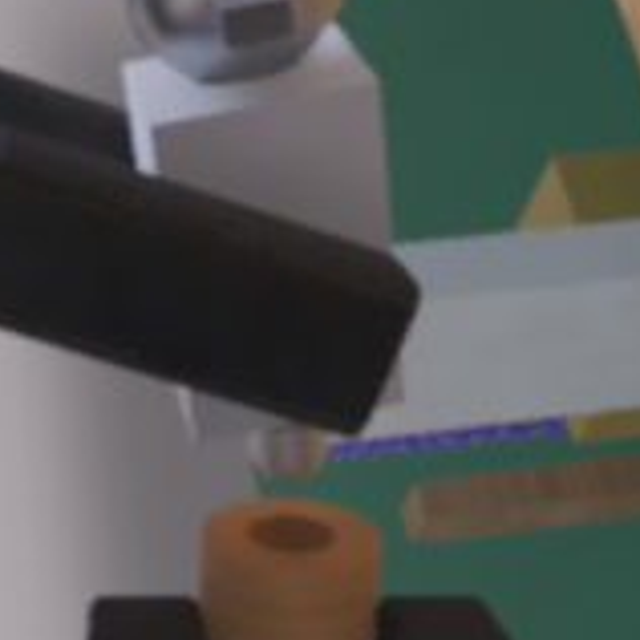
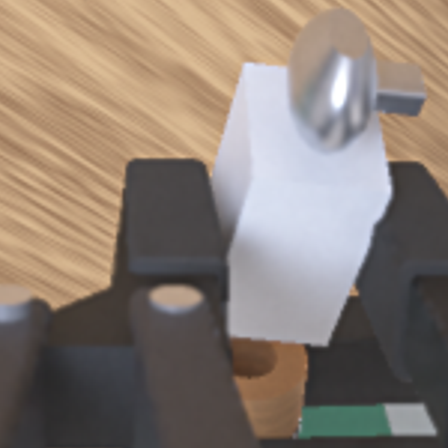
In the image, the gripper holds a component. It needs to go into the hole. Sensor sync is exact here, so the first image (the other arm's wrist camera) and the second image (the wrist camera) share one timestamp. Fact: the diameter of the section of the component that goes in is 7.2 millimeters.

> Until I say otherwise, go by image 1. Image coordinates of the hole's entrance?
(291, 533)
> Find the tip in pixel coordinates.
(291, 464)
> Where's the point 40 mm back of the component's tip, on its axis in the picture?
(239, 25)
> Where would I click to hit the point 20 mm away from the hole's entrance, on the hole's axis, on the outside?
(304, 317)
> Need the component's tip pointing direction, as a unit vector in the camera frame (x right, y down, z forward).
[0.16, 0.85, 0.49]
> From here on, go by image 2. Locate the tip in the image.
(246, 320)
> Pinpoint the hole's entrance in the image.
(246, 355)
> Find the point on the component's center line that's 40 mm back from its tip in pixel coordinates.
(323, 100)
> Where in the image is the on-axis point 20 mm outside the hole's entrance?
(256, 236)
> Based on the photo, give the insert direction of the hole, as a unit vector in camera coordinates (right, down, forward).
[-0.01, 0.84, 0.54]
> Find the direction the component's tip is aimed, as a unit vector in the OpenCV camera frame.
[-0.14, 0.72, 0.68]
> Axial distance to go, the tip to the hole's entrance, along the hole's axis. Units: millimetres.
6.4 mm
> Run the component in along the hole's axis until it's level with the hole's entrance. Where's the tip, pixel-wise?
(243, 356)
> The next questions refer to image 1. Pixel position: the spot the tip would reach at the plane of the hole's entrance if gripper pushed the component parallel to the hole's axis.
(287, 531)
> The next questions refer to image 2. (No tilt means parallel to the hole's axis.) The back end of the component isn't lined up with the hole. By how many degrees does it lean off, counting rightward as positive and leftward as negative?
+9°
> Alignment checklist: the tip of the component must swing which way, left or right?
right
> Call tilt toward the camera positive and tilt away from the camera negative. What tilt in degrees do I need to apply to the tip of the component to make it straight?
+10°
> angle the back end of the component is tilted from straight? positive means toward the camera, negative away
+10°
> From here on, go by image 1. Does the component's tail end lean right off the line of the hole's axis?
No
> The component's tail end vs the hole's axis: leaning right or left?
Left
